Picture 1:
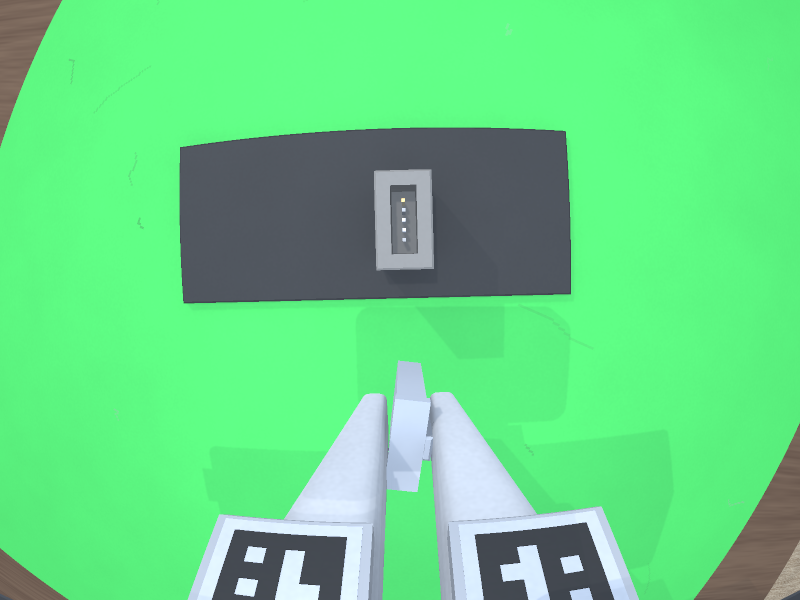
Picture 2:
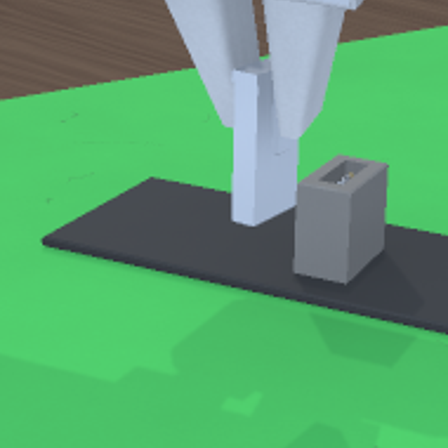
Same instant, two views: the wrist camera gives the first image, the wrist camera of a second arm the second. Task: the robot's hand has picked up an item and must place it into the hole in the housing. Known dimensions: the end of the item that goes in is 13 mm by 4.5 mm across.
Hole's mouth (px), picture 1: (403, 219)
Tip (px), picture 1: (405, 392)
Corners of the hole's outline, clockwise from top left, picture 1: (389, 185), (416, 184), (418, 253), (391, 254)
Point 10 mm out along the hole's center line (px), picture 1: (403, 215)
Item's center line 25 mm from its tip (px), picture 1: (406, 442)
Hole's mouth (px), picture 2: (344, 172)
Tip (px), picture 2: (264, 214)
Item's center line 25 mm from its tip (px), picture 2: (269, 75)
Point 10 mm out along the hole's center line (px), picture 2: (346, 124)
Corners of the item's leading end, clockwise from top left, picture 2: (231, 221), (274, 201), (295, 206), (253, 227)
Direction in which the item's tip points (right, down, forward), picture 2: [-0.09, 0.93, 0.35]
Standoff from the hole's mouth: 2.9 mm
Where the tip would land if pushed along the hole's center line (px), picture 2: (264, 229)
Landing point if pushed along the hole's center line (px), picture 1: (405, 388)

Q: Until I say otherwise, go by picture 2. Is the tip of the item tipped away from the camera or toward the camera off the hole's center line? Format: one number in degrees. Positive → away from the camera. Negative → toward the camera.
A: -1

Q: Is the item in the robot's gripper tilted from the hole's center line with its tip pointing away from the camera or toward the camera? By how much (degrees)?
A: Toward, 1 degree

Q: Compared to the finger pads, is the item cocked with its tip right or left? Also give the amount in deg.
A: 0 degrees

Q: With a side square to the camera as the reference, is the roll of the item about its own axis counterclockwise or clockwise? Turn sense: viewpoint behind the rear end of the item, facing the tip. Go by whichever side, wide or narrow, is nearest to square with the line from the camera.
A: Clockwise

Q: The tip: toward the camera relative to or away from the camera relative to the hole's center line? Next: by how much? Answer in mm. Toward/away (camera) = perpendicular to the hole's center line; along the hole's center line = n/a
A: Toward, 31.2 mm

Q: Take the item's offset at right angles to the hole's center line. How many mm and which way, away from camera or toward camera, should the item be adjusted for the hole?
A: 31.2 mm away from the camera.

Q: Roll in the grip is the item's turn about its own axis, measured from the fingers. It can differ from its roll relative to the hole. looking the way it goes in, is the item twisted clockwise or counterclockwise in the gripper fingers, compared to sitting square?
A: clockwise

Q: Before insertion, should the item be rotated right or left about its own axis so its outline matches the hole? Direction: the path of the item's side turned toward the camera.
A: Right

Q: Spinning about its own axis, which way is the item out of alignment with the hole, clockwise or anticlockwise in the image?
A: It's out clockwise.

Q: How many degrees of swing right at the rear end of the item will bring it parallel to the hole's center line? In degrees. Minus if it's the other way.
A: -1

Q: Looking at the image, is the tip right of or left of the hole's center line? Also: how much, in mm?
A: Left, 14.5 mm

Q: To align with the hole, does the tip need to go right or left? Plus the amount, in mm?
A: Right, 14.5 mm

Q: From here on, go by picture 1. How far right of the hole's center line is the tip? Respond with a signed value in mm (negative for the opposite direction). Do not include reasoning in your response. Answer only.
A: 0.4

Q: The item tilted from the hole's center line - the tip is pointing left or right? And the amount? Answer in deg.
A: 0 degrees
